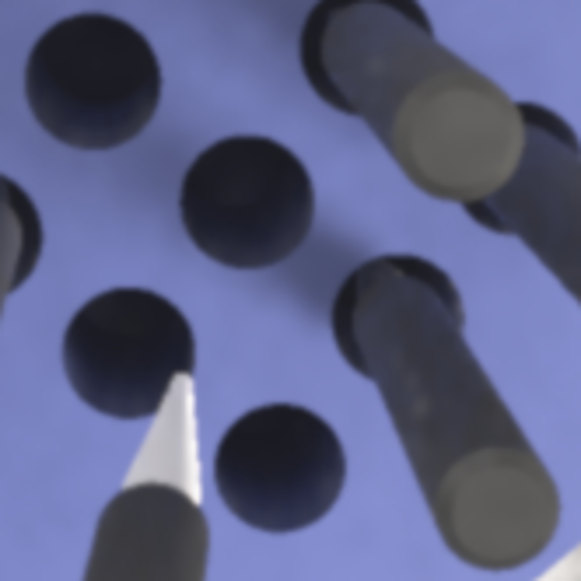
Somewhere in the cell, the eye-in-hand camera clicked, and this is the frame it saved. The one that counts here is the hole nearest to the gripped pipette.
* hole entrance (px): [129, 353]
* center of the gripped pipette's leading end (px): [182, 381]
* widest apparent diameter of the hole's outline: 135 px
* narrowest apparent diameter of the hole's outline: 132 px
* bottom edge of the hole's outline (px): [130, 419]
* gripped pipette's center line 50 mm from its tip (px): [149, 554]
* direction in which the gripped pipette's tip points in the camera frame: [-0.01, -0.28, 0.96]

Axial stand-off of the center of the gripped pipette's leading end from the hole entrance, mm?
Unclear when looking along the axis: probably 0 to 24 mm. A look from the side would settle it.
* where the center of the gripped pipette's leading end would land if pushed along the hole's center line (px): [180, 361]

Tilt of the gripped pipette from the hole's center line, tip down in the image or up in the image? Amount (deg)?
up, 3°

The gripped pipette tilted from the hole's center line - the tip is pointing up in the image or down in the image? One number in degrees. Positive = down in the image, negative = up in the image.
-3

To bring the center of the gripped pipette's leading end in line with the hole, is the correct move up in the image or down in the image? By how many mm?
up, 0.8 mm

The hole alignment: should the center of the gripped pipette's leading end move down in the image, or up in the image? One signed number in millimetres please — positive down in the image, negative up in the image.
-0.8

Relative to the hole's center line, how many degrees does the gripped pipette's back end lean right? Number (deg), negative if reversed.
-3

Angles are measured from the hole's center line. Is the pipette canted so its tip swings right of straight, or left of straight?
Right
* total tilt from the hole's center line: 5°
